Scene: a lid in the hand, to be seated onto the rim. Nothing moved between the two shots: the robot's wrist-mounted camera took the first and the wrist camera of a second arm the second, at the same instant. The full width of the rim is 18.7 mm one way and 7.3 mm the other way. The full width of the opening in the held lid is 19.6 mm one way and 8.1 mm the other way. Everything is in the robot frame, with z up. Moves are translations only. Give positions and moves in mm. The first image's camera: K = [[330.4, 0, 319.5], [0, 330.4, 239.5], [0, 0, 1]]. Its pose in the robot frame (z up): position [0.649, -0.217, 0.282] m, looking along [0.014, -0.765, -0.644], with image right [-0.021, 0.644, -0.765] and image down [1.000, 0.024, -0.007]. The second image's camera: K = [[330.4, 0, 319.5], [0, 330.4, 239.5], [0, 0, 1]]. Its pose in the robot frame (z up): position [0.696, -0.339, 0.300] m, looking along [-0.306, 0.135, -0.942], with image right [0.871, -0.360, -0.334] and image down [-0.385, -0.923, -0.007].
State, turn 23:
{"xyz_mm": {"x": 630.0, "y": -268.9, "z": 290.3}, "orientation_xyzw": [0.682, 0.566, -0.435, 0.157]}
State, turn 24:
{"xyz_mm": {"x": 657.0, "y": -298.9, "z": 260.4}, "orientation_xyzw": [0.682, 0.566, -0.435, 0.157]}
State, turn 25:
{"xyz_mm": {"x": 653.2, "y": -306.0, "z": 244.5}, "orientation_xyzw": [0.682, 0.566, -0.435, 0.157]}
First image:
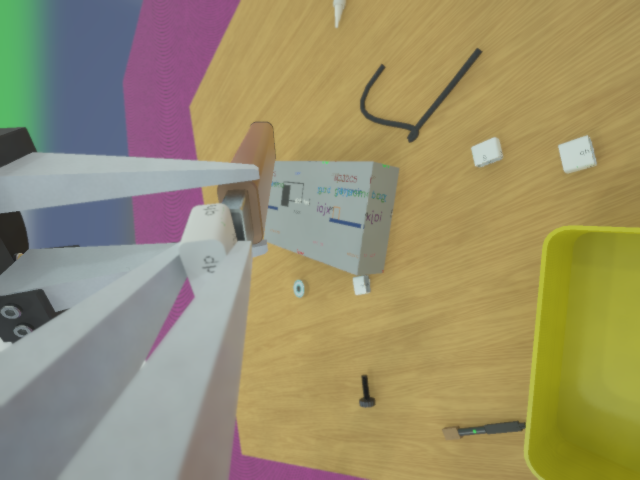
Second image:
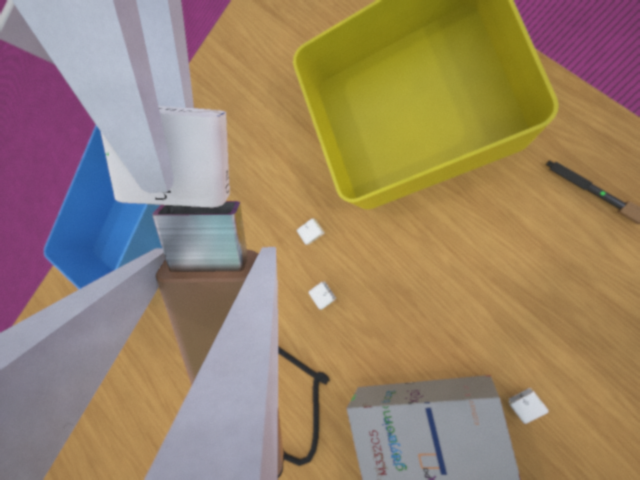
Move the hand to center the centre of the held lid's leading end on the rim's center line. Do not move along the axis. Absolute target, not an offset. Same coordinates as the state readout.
{"x": 655.3, "y": -304.8, "z": 240.7}
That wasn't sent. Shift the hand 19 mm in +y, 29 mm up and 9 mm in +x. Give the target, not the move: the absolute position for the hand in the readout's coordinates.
{"x": 662.2, "y": -287.0, "z": 273.5}
